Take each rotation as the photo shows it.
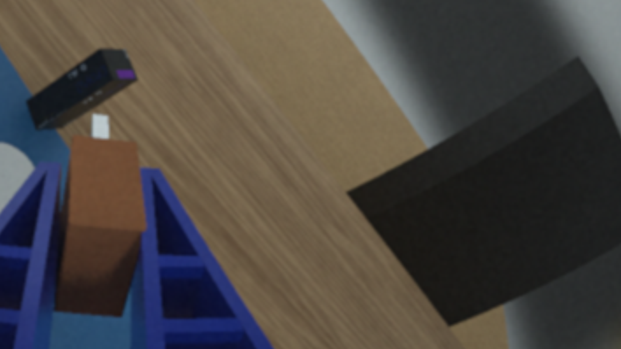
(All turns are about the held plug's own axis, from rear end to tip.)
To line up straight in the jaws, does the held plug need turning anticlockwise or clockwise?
Anticlockwise
